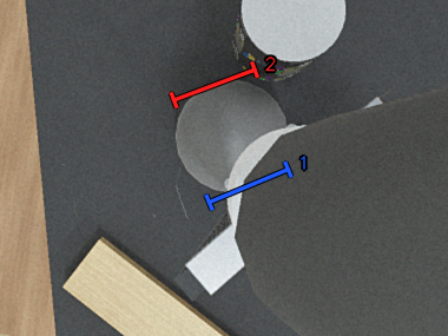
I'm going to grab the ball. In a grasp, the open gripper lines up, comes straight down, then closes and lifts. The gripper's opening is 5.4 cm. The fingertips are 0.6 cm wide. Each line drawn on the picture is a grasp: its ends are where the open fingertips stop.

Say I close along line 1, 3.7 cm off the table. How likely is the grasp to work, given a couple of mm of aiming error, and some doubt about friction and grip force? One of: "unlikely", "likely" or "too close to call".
unlikely
